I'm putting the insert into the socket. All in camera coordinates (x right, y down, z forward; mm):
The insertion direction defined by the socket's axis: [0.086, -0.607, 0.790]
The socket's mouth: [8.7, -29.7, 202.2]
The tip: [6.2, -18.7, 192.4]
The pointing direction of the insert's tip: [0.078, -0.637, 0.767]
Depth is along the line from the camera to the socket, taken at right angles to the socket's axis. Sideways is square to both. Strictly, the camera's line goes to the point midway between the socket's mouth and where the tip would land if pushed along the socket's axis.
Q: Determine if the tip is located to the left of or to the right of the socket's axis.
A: left

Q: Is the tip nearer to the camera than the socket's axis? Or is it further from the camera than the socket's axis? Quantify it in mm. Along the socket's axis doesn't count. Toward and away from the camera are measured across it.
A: 2.8 mm further

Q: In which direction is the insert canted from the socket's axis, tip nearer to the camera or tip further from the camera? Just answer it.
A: nearer

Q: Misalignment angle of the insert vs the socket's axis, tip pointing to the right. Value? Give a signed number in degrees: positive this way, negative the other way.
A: -1
